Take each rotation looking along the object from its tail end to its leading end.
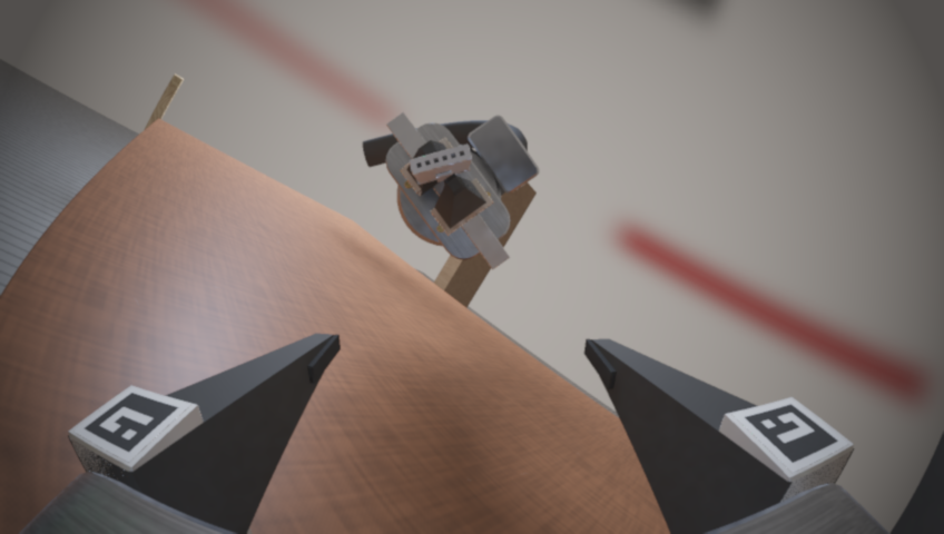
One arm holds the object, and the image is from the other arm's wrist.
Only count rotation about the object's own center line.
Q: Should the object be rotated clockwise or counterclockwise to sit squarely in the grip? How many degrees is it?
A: clockwise, 21 degrees
